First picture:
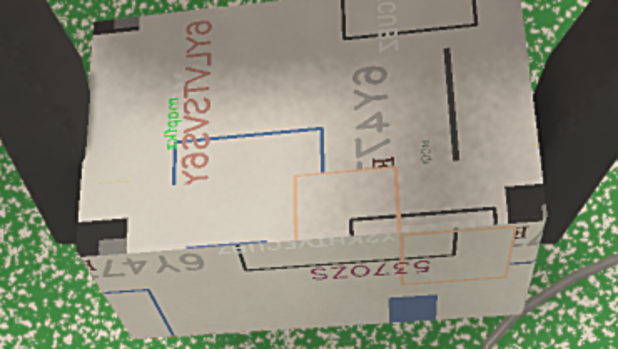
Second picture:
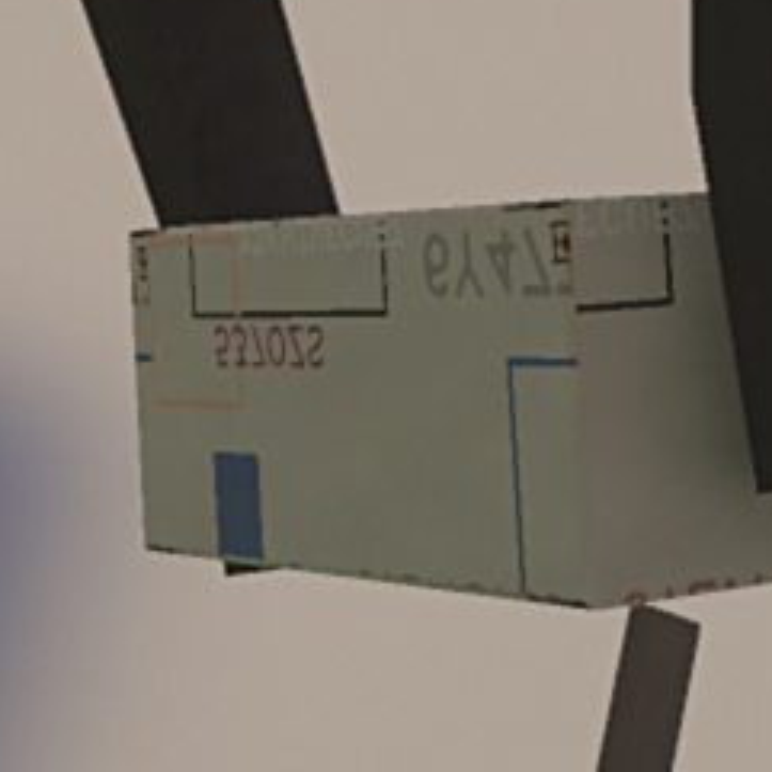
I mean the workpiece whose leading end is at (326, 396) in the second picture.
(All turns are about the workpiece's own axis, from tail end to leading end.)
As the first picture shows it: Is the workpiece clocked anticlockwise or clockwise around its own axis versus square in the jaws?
Anticlockwise
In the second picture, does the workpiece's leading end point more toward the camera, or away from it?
Toward
